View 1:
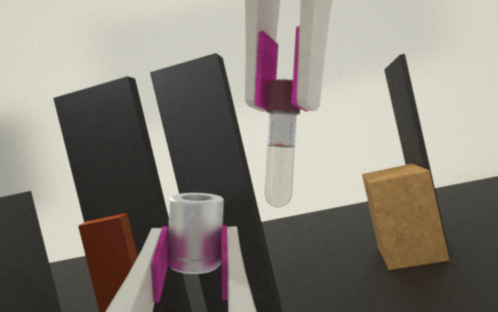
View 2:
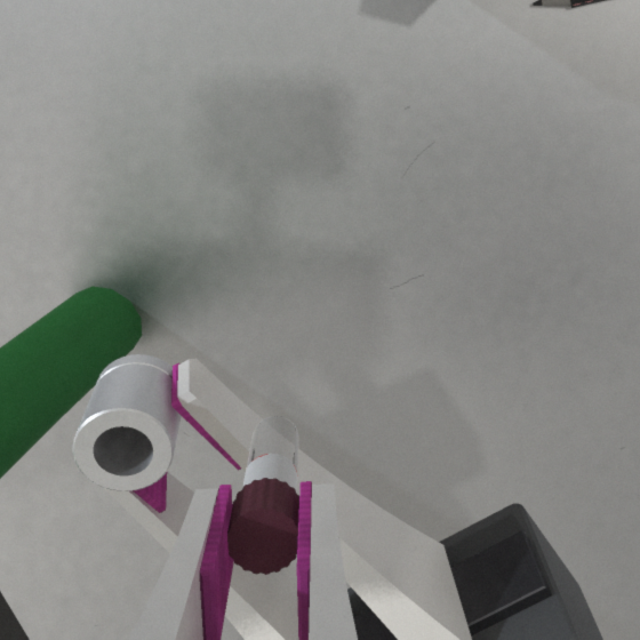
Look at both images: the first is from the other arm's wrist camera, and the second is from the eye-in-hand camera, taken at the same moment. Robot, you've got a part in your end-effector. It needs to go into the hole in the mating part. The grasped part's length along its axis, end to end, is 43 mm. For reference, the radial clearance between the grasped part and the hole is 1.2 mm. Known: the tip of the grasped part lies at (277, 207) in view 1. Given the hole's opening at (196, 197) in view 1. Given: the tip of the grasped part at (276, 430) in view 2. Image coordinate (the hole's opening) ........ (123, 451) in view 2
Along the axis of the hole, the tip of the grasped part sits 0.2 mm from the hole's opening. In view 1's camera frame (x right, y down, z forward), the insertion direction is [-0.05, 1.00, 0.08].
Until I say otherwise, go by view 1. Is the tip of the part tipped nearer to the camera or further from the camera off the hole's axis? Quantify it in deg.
nearer, 7.6°
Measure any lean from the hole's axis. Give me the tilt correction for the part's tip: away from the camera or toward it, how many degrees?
Away from the camera, 7.6°
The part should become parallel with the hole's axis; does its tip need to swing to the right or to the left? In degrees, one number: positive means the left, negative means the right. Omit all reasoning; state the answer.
-1.1
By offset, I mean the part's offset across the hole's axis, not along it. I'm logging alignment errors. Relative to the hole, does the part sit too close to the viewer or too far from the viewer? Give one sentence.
It sits too close to the viewer.
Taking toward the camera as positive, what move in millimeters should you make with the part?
-12.0 mm
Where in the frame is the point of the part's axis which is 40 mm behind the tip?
(284, 93)
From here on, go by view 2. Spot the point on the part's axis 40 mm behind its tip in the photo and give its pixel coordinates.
(265, 530)
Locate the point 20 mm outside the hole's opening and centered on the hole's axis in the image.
(105, 510)
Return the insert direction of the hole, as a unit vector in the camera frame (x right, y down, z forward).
[-0.15, -0.38, 0.91]
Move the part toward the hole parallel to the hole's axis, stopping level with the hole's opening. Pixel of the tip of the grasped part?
(276, 429)
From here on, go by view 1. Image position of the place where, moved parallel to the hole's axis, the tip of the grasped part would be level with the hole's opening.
(277, 207)
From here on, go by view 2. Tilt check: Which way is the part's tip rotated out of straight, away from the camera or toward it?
The tip is rotated 6.6° away from the camera.
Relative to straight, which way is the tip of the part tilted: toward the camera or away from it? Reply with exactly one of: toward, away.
away
